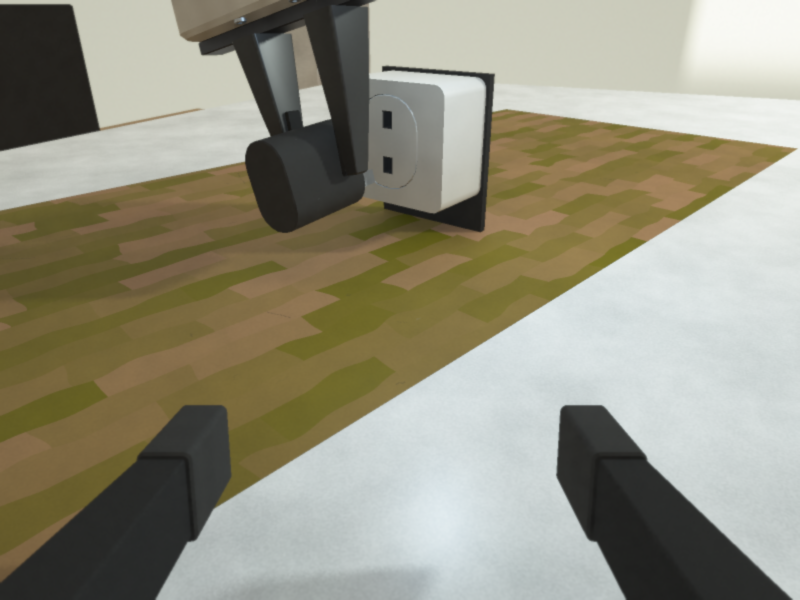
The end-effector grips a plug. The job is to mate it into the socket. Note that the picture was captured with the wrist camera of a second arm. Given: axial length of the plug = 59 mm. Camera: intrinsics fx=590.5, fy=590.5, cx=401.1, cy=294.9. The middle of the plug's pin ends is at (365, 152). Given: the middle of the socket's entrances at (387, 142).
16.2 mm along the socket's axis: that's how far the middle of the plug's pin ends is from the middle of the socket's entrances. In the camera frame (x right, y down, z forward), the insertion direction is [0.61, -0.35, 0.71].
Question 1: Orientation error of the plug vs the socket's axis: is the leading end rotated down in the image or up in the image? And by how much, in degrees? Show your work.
Leading end at (365, 152)
50 mm back along its center line: (286, 182)
If it were straight, that would be at (286, 174)
The difference has a component of 7.6 px down in the image
At about 2.49 px/mm, that's 7.6 / 2.49 = 3.1 mm
Its rear end leans asin(3.1 / 50) = 4° that way, so its leading end points up in the image
=> 4° up

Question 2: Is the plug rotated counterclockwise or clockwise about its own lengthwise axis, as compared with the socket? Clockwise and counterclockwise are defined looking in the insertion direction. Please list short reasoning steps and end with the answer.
Across its leading end, its midline runs from (358, 122) to (373, 182)
Matched to the socket, that would run from (363, 122) to (368, 181)
So it's rolled about 14° counterclockwise
=> Counterclockwise

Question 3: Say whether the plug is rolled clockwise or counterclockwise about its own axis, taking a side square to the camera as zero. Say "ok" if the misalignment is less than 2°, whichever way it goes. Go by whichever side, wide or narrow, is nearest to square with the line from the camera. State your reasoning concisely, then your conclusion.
Across its leading end, its midline runs from (358, 122) to (373, 182)
Square to the camera, that would run from (355, 123) to (376, 181)
So it's rolled about 9° clockwise
=> Clockwise

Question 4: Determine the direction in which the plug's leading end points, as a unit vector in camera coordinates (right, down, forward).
[0.62, -0.41, 0.67]

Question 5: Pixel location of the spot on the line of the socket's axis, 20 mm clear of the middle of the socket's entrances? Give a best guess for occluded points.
(360, 150)

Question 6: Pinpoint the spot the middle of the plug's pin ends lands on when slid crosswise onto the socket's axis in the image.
(365, 148)

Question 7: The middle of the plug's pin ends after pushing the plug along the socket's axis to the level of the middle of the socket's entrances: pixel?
(387, 146)
